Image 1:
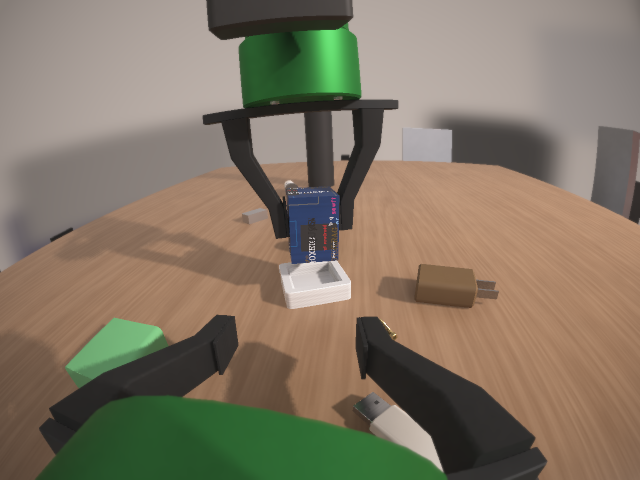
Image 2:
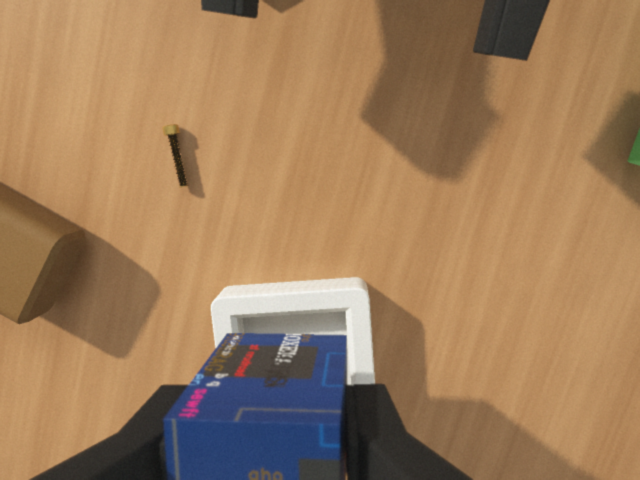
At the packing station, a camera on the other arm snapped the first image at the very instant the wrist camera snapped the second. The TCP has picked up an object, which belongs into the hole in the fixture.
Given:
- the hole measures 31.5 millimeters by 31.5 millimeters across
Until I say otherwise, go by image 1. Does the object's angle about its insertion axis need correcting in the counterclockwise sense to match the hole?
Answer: Yes.
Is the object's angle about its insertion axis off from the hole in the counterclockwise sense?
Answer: No.
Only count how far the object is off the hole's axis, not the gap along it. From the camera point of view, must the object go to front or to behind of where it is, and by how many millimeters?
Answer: To behind, 1.2 mm
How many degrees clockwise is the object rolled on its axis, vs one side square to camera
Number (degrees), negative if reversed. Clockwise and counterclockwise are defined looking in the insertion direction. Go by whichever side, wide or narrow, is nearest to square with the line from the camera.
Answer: -7
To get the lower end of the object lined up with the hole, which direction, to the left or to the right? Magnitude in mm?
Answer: left, 0.5 mm
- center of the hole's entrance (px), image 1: (312, 272)
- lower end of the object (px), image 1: (312, 252)
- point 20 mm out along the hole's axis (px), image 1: (310, 247)
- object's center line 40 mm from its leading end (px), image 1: (310, 196)
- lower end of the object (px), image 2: (287, 390)
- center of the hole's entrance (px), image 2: (295, 368)
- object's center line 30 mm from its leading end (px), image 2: (266, 458)
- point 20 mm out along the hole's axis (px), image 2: (288, 401)
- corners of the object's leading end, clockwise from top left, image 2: (227, 332), (347, 334), (347, 446), (232, 442)
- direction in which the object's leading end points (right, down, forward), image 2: [0.08, -0.17, 0.98]
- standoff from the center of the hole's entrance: 16.4 mm
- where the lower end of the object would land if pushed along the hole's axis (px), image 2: (293, 364)
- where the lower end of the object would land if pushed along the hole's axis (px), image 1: (313, 273)
